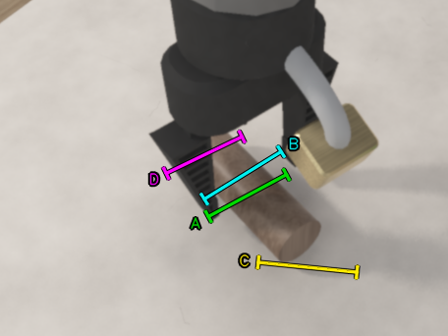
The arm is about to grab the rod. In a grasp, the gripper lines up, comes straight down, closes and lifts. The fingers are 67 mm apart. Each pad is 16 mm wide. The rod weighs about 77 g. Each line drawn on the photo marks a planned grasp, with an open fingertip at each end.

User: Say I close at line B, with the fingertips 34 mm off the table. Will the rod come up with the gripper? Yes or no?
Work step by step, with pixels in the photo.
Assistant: Open fingertips: [204, 199] and [281, 151]
Way in: clear.
The fingers overlap it by 4 mm from their tips.
They meet a corner or a slope.
That's too steep for friction to hold.
Answer: No
